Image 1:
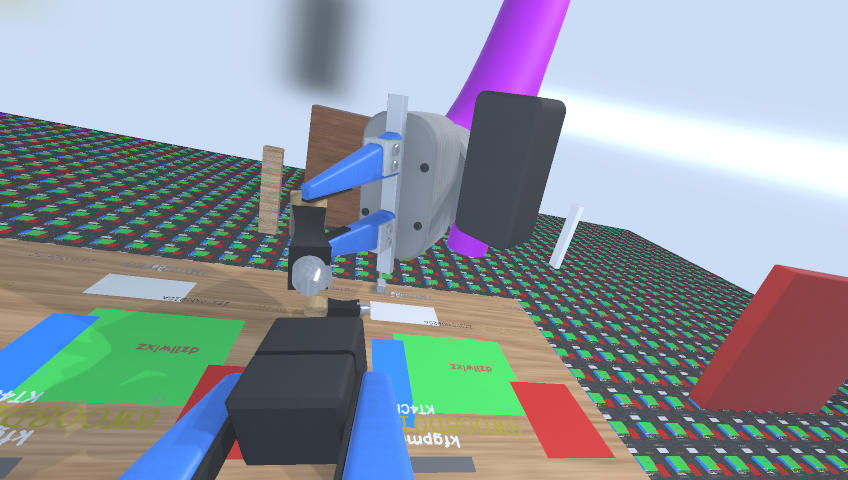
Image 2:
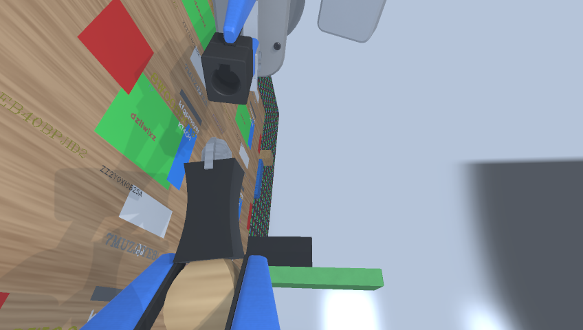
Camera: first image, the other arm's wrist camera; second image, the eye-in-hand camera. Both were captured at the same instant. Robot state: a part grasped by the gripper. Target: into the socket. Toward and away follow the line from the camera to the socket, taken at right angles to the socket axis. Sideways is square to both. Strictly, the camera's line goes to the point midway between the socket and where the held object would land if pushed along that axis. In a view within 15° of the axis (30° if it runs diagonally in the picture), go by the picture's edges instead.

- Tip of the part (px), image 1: [309, 288]
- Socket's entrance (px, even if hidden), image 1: [323, 345]
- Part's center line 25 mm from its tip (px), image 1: [308, 246]
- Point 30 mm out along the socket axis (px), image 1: [347, 281]
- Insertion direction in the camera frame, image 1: [0.01, 0.41, -0.91]
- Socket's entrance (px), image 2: [225, 82]
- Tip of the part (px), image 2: [217, 142]
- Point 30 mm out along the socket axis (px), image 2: [207, 131]
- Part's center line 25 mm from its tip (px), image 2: [214, 208]
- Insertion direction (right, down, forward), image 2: [0.01, -0.76, 0.65]
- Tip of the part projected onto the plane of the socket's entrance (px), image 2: [229, 104]
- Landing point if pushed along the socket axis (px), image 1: [279, 342]

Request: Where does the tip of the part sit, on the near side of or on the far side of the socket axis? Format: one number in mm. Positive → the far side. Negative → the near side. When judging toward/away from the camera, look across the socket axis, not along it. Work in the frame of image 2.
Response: 10

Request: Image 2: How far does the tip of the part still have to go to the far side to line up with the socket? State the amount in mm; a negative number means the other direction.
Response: -10

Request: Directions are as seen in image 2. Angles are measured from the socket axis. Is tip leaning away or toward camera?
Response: toward

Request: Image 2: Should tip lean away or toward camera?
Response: away

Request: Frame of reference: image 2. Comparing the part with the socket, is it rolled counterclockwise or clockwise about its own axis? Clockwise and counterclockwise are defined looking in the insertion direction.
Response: Counterclockwise

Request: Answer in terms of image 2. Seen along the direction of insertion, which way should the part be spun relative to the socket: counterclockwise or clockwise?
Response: It should be spun clockwise.

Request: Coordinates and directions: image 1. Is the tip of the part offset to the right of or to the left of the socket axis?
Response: Left

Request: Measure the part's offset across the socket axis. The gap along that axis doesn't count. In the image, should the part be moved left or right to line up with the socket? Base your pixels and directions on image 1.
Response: Right

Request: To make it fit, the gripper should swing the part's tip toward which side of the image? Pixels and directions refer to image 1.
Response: Left
